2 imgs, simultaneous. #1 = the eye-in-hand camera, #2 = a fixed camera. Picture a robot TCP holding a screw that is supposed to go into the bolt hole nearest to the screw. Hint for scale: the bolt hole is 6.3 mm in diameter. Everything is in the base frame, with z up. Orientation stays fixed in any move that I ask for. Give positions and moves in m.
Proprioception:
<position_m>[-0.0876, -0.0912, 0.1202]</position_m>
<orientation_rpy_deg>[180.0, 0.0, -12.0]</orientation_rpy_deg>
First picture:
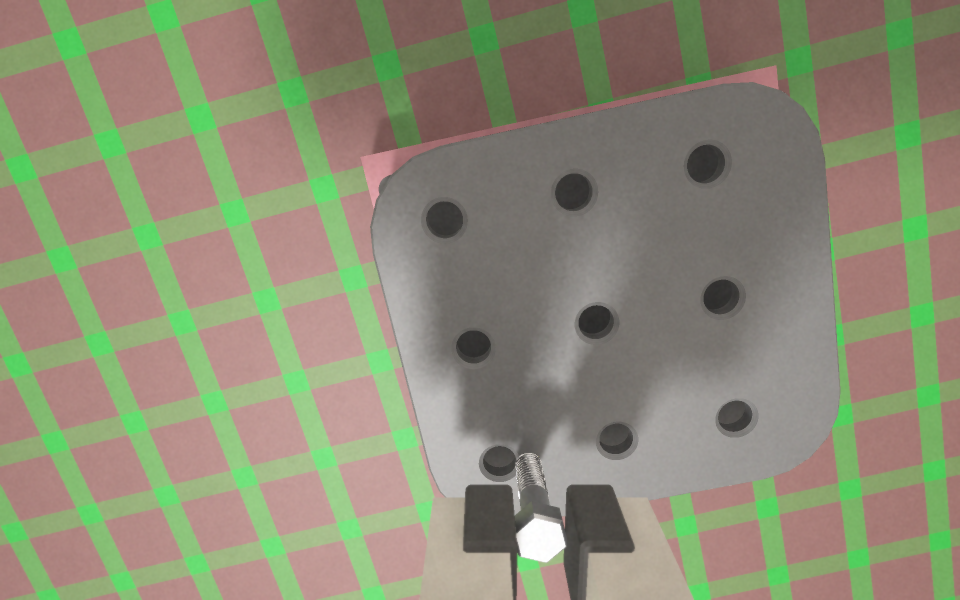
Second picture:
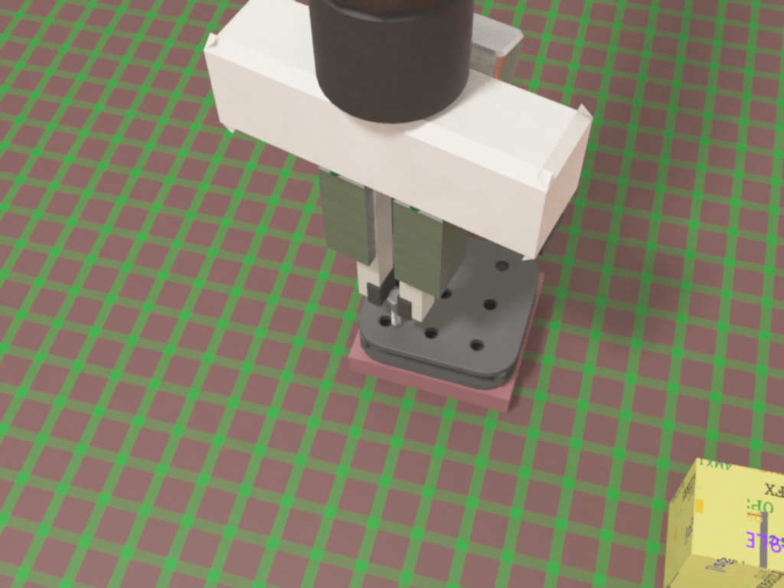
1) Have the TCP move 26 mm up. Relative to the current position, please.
[0.0000, 0.0000, 0.0260]
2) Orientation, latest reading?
[180.0, 0.0, -12.0]
